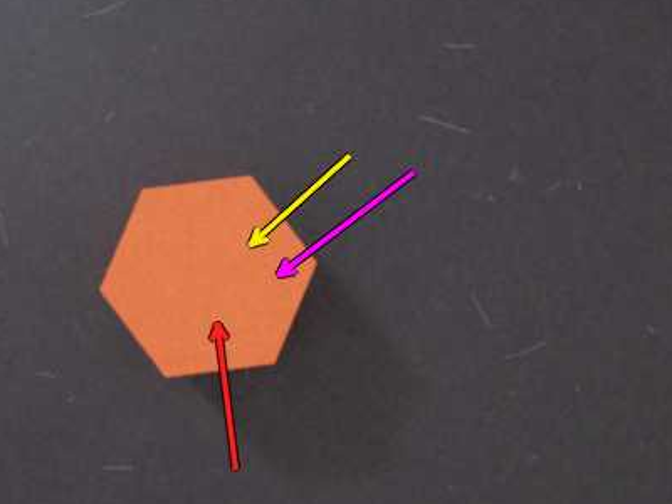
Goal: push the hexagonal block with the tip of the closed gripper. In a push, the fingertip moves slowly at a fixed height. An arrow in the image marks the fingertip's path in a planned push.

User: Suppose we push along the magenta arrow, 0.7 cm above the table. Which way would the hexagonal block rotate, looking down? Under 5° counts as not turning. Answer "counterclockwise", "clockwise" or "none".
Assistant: clockwise
